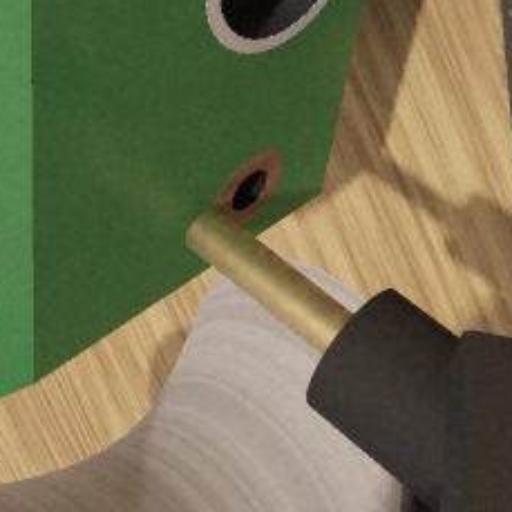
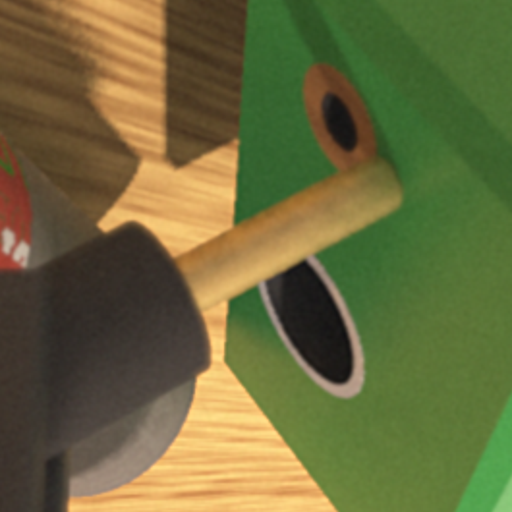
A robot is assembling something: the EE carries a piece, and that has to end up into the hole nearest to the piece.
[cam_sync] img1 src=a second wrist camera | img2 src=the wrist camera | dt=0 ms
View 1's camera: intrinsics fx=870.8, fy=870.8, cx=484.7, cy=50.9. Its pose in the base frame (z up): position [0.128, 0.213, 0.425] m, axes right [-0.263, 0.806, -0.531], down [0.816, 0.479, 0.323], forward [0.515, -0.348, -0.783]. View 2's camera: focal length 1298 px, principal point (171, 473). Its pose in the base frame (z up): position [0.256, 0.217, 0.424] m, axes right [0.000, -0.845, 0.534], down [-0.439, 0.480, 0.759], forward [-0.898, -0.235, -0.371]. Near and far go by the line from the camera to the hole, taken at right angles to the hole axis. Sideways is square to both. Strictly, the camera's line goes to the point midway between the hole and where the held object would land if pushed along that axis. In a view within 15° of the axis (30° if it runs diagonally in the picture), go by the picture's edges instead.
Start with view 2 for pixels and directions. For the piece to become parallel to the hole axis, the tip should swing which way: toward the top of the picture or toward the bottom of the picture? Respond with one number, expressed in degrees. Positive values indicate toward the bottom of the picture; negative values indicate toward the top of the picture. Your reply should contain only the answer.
0
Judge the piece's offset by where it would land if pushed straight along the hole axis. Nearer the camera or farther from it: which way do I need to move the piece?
Farther from it.
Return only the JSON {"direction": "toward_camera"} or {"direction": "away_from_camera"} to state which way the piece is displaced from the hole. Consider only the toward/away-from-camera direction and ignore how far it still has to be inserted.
{"direction": "toward_camera"}
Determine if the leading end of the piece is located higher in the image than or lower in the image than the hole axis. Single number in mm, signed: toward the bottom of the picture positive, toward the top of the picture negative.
5.0
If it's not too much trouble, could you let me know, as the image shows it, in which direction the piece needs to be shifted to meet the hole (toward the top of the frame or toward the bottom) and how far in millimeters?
Toward the top of the frame, 5.0 mm
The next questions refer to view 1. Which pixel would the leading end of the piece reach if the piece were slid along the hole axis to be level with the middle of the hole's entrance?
(198, 223)
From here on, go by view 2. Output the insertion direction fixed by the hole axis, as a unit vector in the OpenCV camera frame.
[0.85, -0.48, 0.23]
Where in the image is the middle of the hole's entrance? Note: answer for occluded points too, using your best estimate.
(339, 122)
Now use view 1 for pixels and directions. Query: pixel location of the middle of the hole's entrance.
(249, 190)
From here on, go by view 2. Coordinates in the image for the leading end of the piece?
(389, 178)
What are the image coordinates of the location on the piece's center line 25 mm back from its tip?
(72, 347)
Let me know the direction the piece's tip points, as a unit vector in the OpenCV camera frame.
[0.85, -0.48, 0.23]
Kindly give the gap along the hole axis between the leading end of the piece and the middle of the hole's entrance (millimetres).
0.1 mm
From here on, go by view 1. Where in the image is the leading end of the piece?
(199, 224)
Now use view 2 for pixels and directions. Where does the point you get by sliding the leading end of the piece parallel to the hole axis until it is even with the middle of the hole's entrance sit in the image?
(391, 177)
